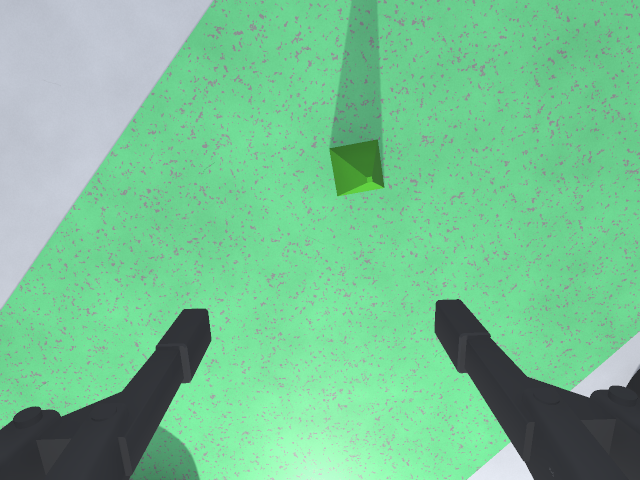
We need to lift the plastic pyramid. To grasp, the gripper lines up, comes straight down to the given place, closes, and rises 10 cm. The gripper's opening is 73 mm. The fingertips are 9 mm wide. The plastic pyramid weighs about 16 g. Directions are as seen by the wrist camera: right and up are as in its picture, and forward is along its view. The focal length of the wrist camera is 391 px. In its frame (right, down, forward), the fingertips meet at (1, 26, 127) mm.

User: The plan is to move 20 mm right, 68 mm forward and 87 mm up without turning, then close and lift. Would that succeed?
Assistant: No

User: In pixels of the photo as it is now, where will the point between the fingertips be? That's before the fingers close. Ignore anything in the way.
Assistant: (361, 118)
